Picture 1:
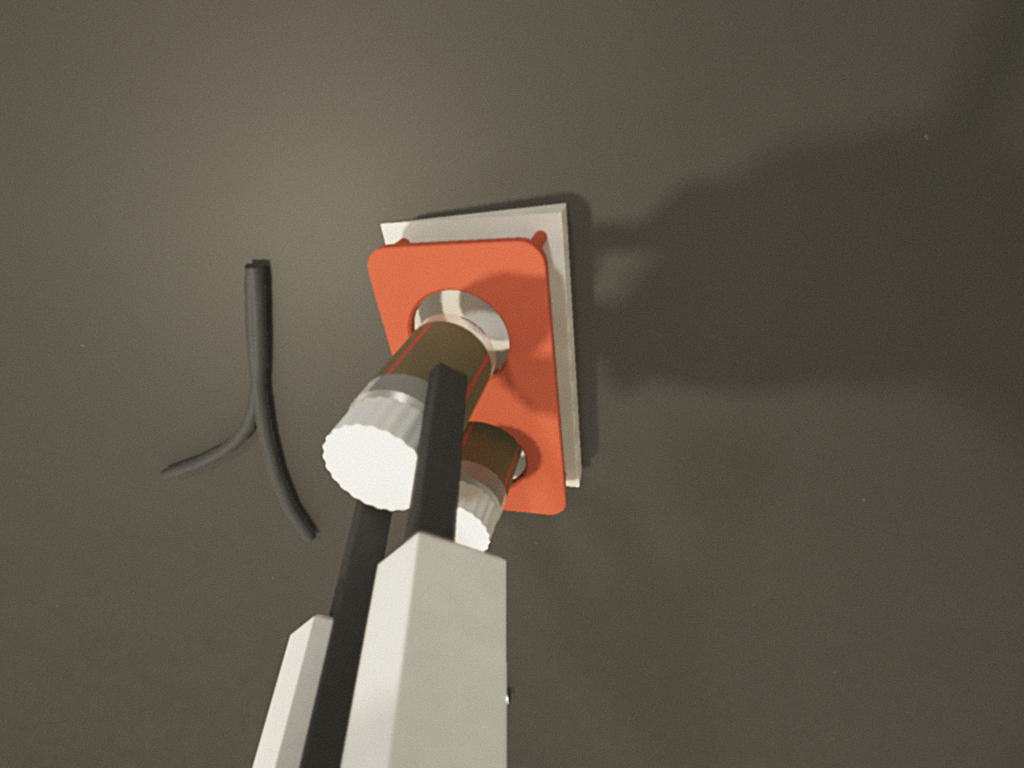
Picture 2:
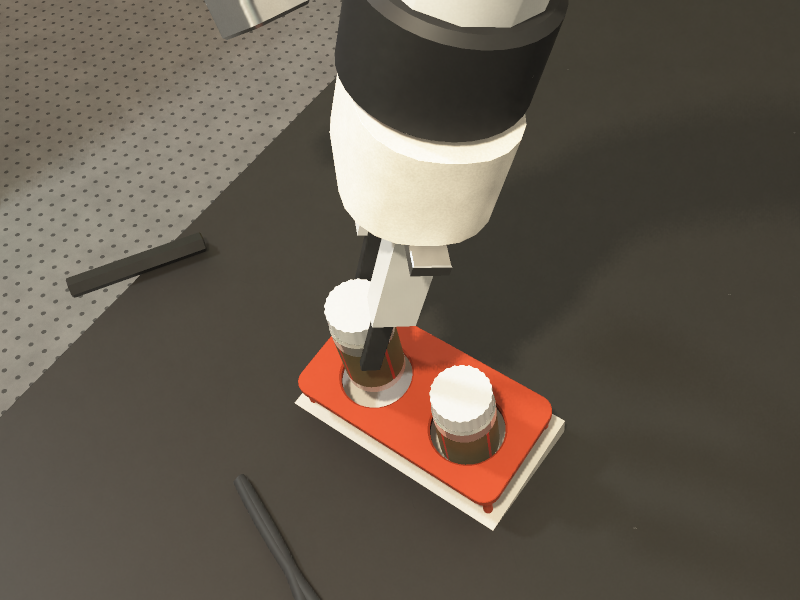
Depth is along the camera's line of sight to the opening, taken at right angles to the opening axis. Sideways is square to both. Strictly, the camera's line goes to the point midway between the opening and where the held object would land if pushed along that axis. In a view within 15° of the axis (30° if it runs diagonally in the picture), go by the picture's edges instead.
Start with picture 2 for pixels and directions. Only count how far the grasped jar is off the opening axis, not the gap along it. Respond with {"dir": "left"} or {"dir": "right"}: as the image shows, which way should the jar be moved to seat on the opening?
{"dir": "left"}
